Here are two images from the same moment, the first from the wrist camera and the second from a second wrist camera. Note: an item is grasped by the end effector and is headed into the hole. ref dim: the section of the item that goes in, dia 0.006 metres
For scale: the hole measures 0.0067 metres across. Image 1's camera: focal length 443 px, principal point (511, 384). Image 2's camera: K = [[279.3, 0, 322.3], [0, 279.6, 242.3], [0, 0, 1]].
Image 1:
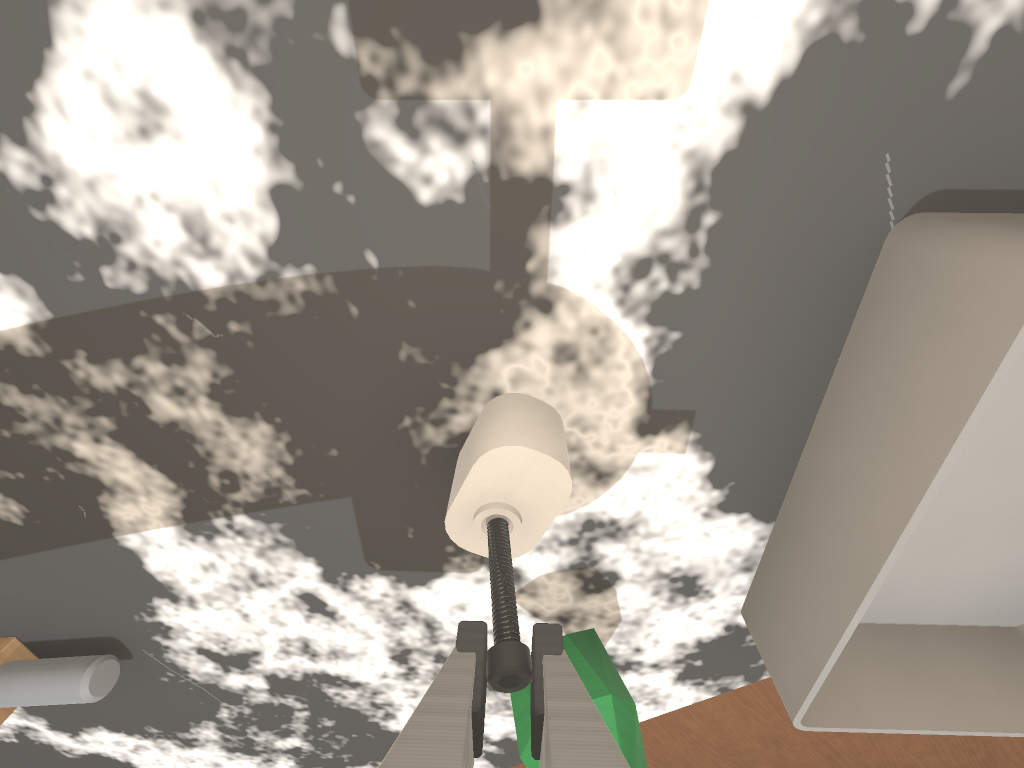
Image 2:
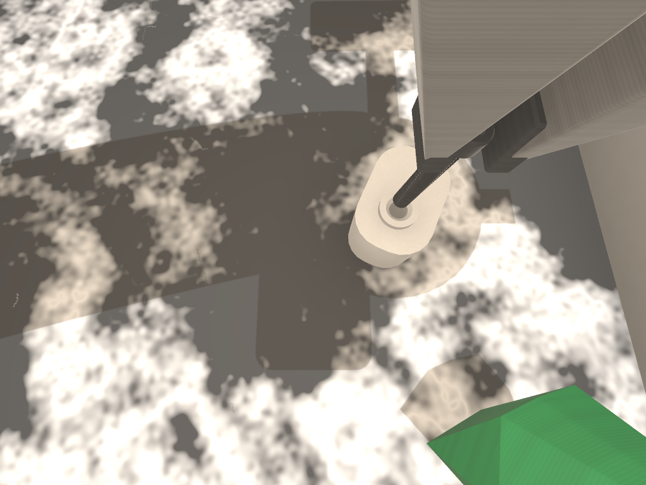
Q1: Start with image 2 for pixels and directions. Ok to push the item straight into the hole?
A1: No. Tilt the item's tail end 6.4° left, pivoting on its tip. Move the item 2 mm down in the image. Then guide it straight in.
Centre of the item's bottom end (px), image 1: (497, 524)
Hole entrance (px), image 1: (497, 526)
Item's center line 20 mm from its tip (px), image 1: (502, 587)
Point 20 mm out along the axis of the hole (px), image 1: (493, 588)
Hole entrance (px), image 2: (399, 208)
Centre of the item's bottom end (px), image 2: (400, 200)
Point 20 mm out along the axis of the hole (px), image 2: (417, 182)
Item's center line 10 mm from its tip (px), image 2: (412, 188)
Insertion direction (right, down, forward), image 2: [0.00, 0.25, 0.97]
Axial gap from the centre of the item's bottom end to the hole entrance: 2 mm
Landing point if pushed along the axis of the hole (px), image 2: (399, 202)
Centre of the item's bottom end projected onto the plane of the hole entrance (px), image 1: (497, 520)

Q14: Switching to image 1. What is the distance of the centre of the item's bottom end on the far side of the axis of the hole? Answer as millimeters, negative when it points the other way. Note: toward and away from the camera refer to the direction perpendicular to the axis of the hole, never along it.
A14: -2

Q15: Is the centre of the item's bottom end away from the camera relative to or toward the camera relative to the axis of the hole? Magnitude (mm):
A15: Toward, 2 mm
